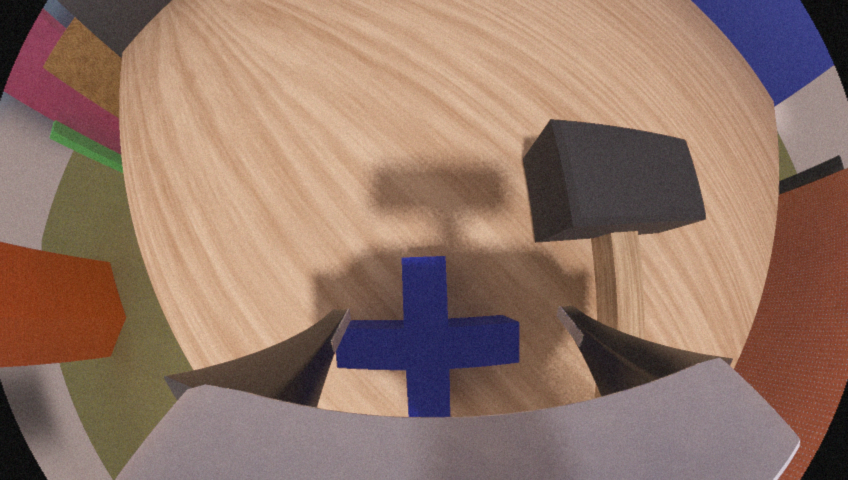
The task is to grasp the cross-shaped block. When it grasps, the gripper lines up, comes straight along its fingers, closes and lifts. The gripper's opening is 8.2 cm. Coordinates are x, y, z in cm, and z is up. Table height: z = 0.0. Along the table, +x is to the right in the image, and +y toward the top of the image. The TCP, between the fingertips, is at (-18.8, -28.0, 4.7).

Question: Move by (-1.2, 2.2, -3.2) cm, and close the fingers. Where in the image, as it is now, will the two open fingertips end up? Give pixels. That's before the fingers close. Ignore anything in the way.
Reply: (346, 262) and (508, 262)

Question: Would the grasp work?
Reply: Yes.
